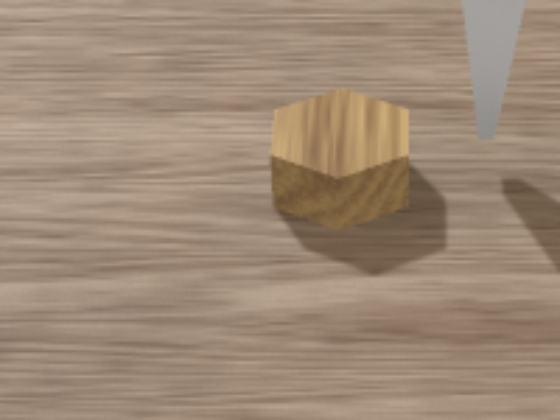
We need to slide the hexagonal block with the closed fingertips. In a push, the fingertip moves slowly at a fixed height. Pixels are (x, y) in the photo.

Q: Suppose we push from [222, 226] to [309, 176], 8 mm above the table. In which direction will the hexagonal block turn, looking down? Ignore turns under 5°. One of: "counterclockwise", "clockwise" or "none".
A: none
